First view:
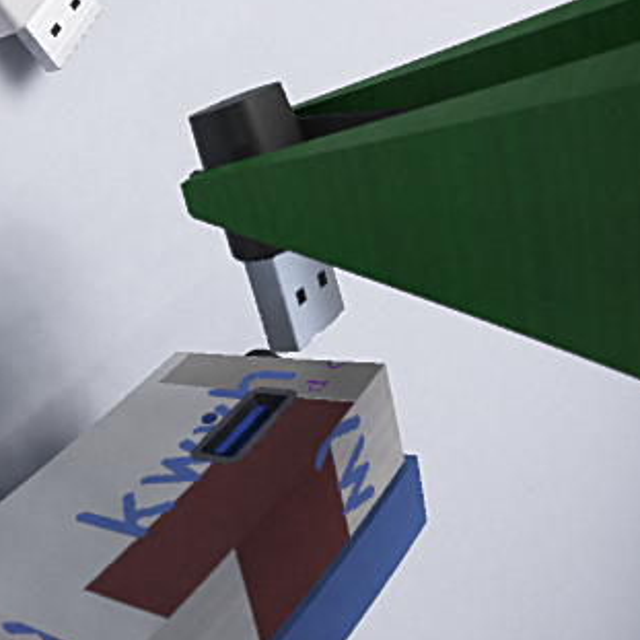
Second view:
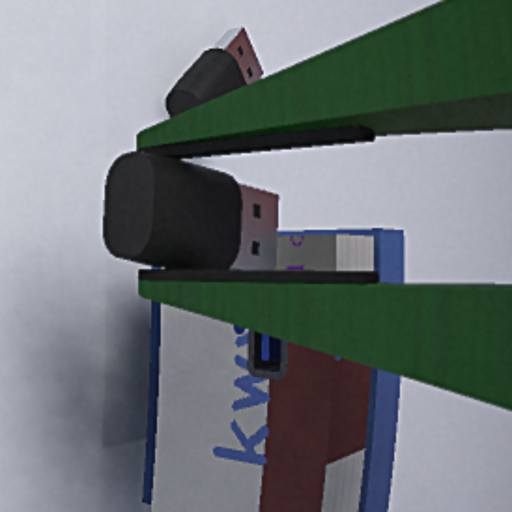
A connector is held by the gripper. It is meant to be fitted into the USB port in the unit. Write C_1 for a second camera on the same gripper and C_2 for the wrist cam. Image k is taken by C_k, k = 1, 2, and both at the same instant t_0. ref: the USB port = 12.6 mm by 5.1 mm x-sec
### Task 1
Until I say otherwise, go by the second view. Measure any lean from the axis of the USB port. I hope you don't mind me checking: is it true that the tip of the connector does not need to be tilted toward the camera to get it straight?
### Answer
Yes
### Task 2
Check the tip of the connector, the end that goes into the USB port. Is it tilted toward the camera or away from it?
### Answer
Toward the camera
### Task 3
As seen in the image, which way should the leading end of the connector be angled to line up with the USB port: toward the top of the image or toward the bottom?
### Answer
top
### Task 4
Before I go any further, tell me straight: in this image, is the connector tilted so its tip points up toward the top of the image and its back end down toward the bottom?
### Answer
No
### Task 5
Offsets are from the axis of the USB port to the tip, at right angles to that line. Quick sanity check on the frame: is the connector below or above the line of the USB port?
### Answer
Above
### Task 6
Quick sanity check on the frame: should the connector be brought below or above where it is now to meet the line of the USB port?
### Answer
Below
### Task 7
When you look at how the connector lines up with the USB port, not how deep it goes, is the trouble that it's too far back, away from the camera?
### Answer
No
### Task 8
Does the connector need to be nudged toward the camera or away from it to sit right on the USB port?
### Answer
Away from it
